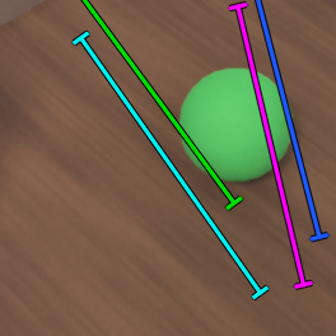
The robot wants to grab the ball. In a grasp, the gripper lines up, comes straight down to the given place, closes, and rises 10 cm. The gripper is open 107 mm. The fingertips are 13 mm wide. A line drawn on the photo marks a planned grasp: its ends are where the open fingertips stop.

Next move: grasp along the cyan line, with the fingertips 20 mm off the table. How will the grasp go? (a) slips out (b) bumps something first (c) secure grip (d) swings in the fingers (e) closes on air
e
